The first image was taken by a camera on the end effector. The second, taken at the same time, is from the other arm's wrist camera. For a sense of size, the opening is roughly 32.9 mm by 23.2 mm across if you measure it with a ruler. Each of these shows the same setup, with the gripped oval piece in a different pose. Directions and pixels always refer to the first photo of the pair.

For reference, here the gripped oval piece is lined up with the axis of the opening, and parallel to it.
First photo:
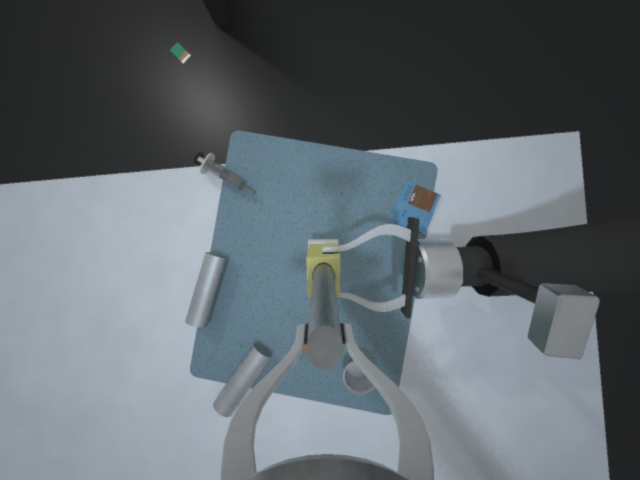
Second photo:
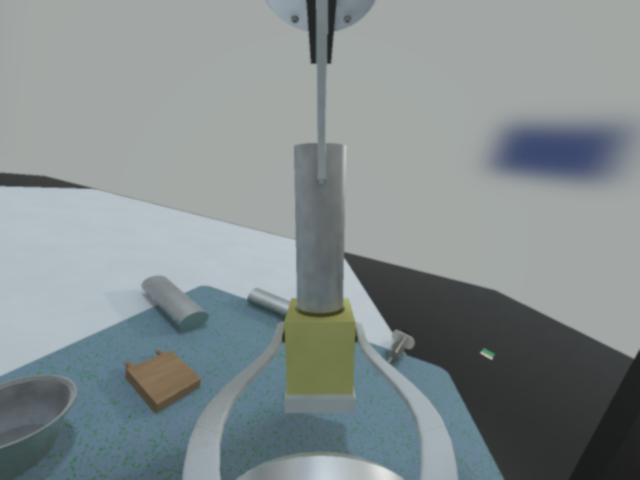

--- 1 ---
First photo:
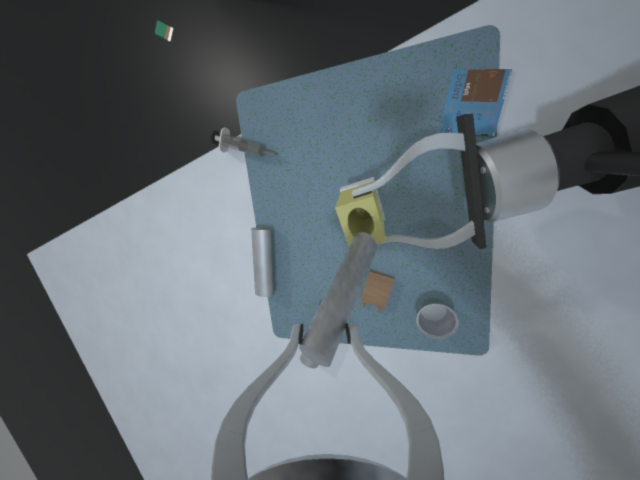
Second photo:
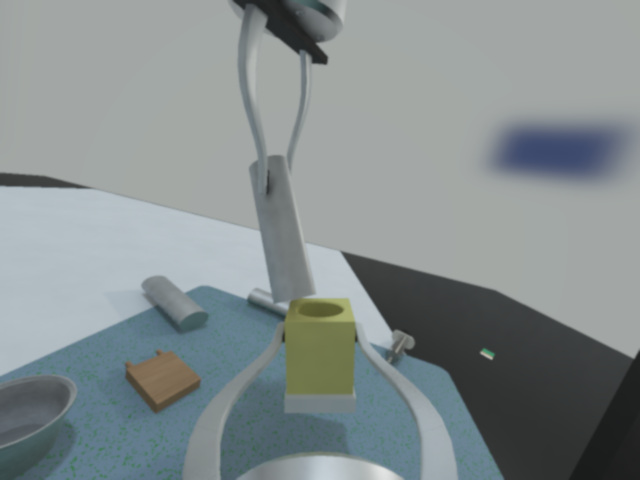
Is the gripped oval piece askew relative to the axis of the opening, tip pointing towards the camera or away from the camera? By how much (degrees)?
20 degrees towards
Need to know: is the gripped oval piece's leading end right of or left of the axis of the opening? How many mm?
4.5 mm right
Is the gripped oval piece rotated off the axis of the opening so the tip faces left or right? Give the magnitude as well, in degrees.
16 degrees right
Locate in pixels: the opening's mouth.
(360, 224)
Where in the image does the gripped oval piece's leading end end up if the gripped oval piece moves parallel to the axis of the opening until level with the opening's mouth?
(364, 241)
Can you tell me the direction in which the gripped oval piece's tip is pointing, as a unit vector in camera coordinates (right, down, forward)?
[0.42, -0.69, 0.59]
